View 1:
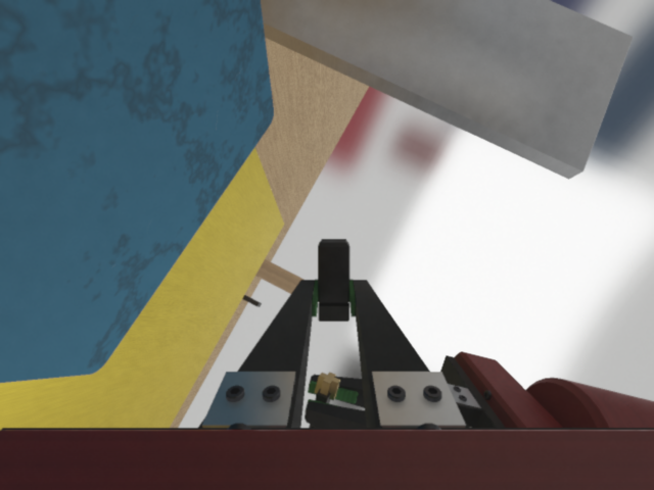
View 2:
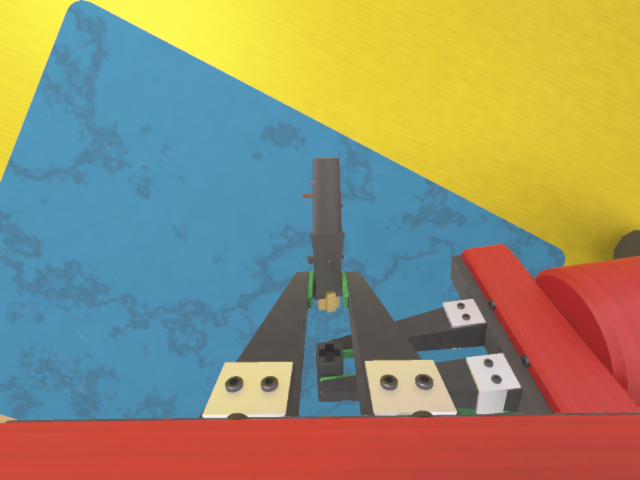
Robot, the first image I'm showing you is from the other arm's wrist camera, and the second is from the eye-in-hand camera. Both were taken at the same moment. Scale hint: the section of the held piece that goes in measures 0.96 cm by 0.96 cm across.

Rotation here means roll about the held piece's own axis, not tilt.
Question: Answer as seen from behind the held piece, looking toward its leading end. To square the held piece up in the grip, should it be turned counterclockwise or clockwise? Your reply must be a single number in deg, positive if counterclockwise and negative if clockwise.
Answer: -17

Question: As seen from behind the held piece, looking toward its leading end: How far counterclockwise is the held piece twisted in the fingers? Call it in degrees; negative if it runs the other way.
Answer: +17

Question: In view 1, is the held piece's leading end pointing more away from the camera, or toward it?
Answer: Toward

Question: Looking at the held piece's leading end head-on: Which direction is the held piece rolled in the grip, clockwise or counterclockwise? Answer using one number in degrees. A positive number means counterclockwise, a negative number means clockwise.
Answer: -17
